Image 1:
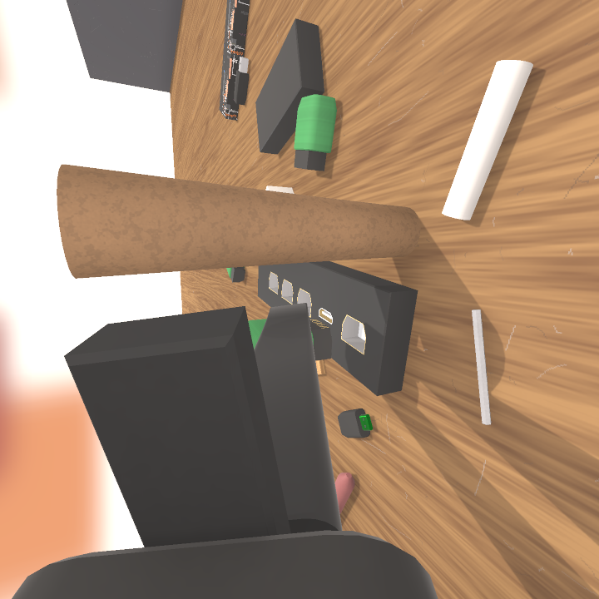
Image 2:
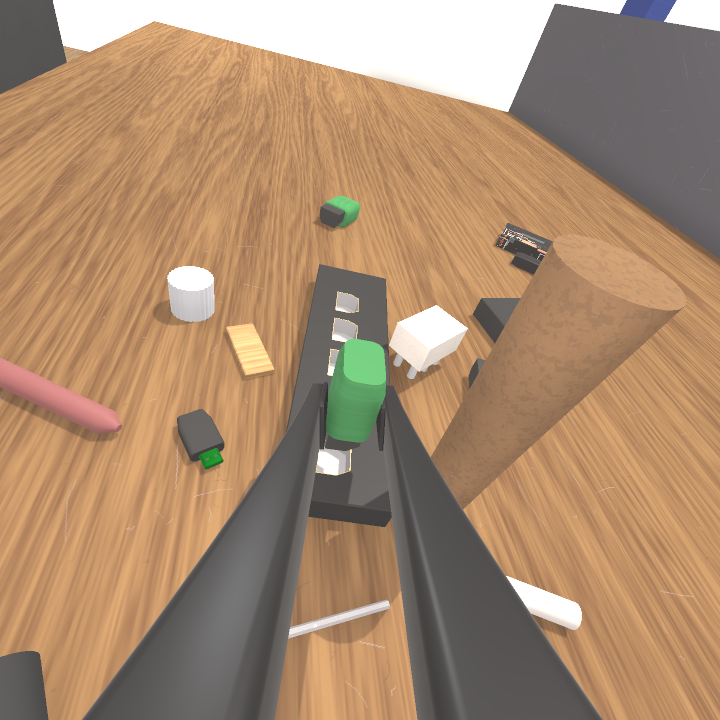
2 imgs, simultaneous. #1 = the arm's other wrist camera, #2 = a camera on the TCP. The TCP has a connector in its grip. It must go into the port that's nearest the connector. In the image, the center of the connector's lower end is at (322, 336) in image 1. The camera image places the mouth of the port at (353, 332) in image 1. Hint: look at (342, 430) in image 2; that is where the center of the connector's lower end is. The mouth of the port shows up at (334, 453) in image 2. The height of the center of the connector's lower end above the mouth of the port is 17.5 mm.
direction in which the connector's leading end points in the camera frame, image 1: [0.93, -0.06, 0.37]
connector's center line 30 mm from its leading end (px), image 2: (358, 379)
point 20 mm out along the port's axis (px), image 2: (344, 427)
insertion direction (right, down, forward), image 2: [-0.22, 0.70, 0.68]
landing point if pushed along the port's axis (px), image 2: (334, 454)
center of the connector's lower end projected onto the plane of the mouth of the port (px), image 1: (353, 333)
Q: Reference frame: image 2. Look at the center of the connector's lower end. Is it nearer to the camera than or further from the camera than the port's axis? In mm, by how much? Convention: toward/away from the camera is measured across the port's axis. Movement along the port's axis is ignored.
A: nearer, 0.1 mm
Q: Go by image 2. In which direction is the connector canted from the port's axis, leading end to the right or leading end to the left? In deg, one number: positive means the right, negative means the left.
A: +1
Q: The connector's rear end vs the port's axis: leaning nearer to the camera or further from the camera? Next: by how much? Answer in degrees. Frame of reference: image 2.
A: further, 2°
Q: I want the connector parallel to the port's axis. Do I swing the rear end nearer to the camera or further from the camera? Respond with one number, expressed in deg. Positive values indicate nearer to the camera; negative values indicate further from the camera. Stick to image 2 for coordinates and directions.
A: +2
